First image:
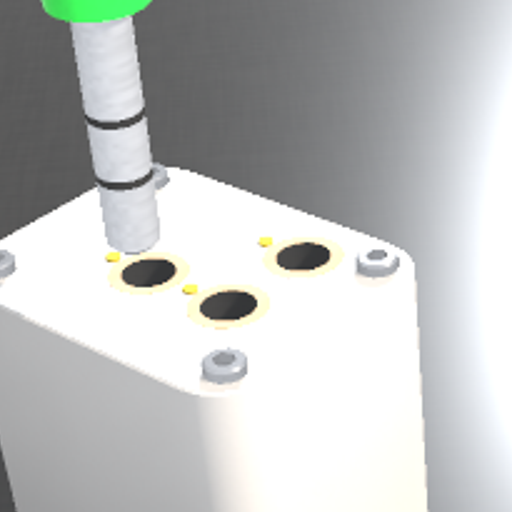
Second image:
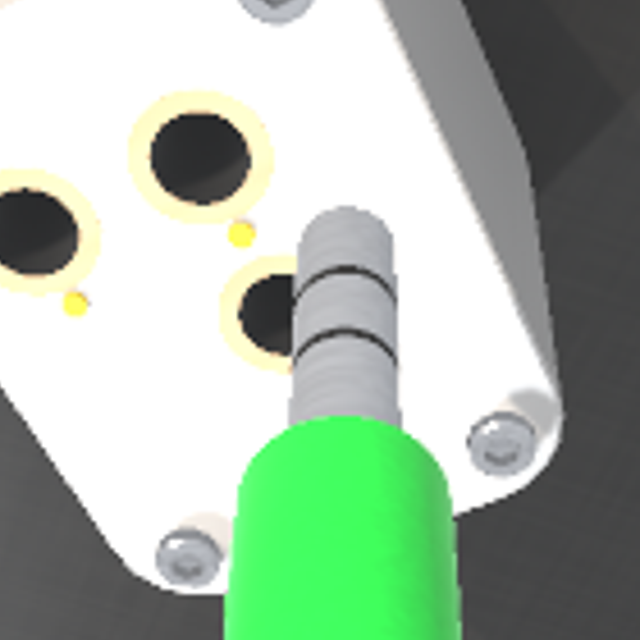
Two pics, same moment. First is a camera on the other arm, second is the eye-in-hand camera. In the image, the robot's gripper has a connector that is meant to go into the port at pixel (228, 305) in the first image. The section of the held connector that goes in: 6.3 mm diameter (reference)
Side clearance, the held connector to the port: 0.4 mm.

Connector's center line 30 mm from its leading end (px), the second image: (343, 508)
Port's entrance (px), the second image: (200, 158)
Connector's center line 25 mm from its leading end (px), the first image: (104, 42)
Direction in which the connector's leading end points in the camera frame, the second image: [0.02, -0.64, 0.77]
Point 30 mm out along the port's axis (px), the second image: (169, 406)
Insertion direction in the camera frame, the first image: [0.06, 0.79, 0.61]
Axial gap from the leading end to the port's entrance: 11.7 mm
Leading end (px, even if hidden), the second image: (346, 244)
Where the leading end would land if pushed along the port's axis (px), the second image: (346, 158)
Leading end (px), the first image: (134, 244)
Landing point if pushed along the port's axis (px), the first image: (149, 329)

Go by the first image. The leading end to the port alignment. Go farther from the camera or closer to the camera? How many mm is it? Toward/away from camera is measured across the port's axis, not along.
Farther, 2.9 mm

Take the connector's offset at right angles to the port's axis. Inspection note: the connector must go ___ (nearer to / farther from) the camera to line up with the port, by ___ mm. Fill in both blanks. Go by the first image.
Farther from, 2.9 mm

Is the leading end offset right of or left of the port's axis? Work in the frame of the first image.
Left

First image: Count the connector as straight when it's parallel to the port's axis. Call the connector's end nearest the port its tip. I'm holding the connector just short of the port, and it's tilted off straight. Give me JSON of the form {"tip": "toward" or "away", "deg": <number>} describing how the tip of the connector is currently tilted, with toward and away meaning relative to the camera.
{"tip": "away", "deg": 3}

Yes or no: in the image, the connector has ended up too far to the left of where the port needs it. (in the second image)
No

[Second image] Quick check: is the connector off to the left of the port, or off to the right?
It's off to the right.
